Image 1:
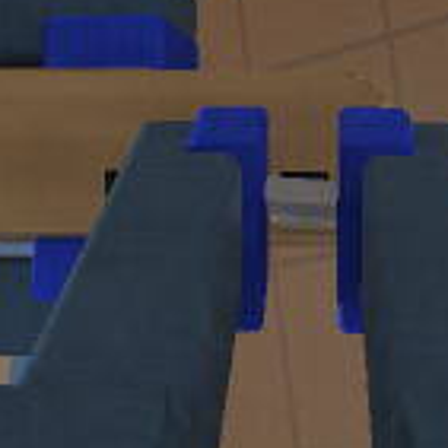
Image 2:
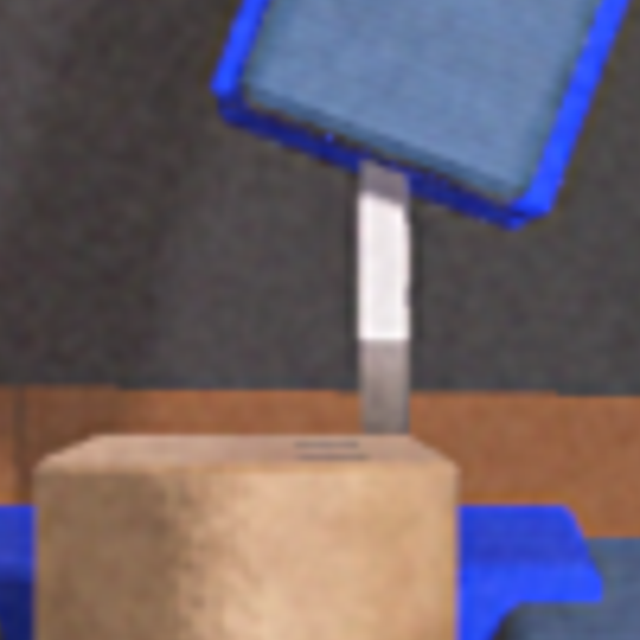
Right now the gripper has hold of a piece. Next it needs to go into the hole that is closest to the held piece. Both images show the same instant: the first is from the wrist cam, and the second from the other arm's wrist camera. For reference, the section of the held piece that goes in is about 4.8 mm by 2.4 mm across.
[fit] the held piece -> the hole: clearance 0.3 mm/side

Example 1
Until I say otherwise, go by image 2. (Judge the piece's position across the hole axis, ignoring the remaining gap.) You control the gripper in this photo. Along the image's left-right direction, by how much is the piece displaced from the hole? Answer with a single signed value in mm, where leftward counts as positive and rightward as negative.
-3.5 mm

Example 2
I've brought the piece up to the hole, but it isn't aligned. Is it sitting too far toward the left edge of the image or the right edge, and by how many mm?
The right edge, 3.5 mm

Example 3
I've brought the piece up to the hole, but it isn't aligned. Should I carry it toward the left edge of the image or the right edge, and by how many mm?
The left edge, 3.5 mm
